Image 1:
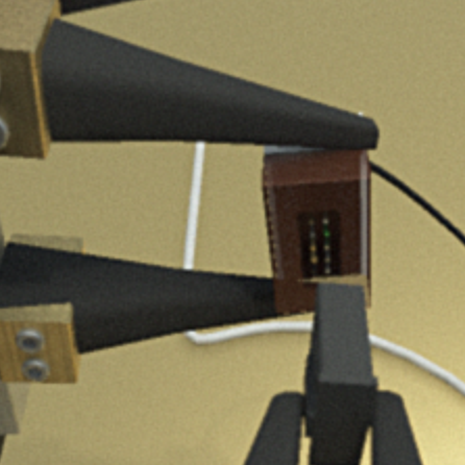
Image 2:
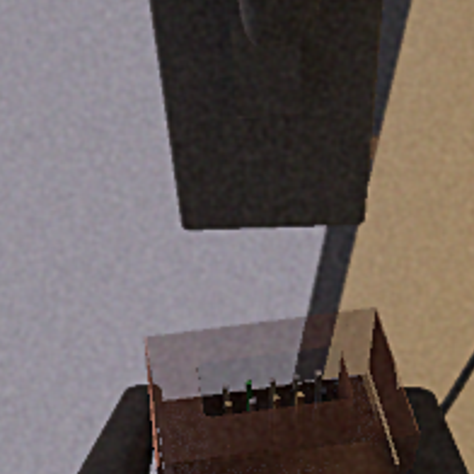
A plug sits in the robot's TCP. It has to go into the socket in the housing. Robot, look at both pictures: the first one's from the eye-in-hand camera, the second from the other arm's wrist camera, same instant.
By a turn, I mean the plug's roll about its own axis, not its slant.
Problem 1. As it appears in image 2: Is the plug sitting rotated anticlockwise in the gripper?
no
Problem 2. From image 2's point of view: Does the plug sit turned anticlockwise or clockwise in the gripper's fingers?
clockwise
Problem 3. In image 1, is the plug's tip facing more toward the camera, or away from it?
away
